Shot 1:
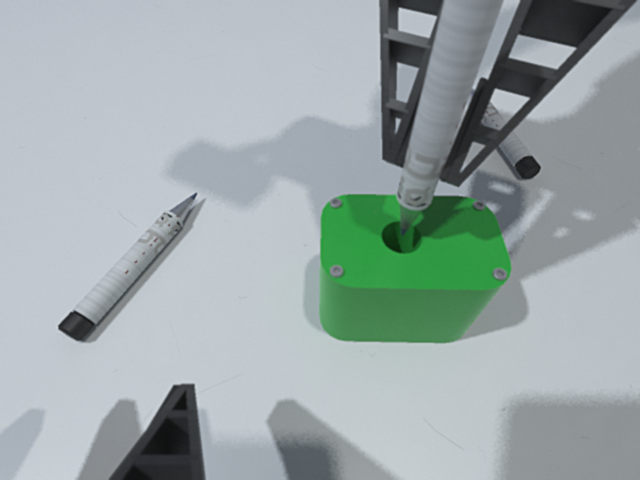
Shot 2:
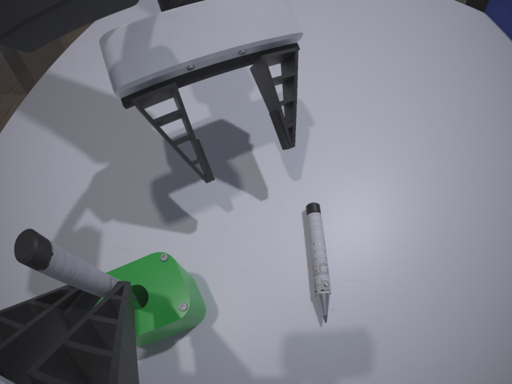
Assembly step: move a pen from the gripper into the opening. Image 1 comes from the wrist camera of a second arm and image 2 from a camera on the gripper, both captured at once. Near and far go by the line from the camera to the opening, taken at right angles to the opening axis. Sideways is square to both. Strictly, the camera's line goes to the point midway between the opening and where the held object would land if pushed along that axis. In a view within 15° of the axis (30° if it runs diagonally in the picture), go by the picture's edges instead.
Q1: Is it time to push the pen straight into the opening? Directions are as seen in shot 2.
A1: Yes. It's lined up and straight, so guide it straight in.
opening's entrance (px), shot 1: (401, 237)
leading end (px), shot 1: (402, 234)
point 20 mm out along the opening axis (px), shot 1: (413, 198)
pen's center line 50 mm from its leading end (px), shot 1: (439, 111)
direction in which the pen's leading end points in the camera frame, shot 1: [-0.01, 0.59, 0.81]
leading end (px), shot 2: (136, 299)
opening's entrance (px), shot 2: (136, 297)
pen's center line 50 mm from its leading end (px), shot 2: (86, 277)
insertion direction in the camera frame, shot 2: [0.00, 0.51, 0.86]
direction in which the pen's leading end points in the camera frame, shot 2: [0.00, 0.51, 0.86]
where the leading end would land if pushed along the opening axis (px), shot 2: (136, 299)
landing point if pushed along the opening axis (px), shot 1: (402, 234)

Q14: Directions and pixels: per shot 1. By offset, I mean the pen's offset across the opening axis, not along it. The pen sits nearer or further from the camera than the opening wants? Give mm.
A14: Further, 1.2 mm.
